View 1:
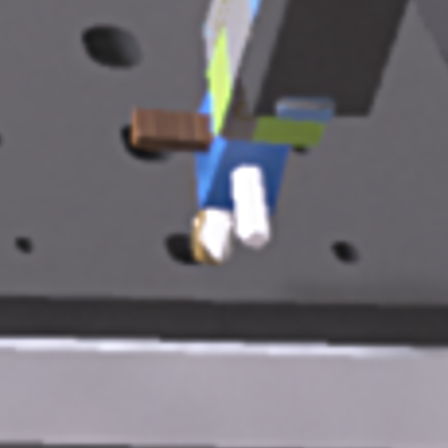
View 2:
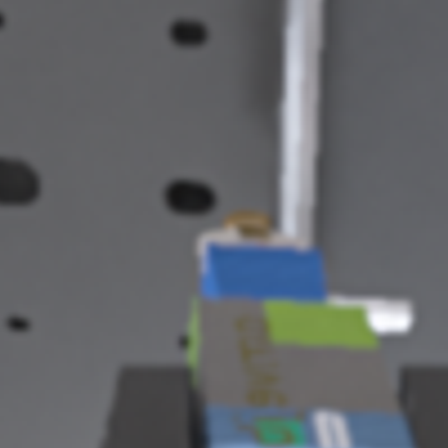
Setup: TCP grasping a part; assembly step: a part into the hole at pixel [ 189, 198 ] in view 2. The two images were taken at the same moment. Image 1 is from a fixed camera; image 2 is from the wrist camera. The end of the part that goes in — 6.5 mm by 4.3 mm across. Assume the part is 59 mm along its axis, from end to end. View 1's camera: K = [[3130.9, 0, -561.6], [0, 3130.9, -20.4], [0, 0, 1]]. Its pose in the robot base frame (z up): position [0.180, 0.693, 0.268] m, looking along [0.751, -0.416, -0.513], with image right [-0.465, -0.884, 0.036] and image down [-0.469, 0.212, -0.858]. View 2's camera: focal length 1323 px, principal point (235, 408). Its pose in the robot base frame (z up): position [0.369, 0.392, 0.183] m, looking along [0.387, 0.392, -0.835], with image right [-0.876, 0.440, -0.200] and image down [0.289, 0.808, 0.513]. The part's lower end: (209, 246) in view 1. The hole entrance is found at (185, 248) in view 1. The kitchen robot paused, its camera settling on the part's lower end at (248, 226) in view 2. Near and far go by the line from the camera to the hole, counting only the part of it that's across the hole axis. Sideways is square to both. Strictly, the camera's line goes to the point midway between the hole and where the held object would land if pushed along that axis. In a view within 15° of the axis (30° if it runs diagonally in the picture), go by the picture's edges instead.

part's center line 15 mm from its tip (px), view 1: (232, 173)
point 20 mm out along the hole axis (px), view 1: (209, 125)
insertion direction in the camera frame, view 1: [-0.04, 0.86, 0.51]
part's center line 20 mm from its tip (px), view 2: (263, 300)
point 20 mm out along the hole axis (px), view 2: (151, 261)
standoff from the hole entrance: 7.1 mm
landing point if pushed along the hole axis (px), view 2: (258, 204)
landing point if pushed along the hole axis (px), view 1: (200, 289)
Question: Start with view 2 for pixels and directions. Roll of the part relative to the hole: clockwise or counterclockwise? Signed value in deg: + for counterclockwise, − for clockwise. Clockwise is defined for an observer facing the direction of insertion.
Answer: -5
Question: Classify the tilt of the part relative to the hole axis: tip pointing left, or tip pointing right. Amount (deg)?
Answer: left, 15°
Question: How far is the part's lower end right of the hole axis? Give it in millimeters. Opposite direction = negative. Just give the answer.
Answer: 8.3
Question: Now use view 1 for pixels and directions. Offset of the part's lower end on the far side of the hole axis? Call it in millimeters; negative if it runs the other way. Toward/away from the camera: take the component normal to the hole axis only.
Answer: -8.8
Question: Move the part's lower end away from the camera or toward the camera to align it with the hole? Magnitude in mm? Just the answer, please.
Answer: away, 8.8 mm
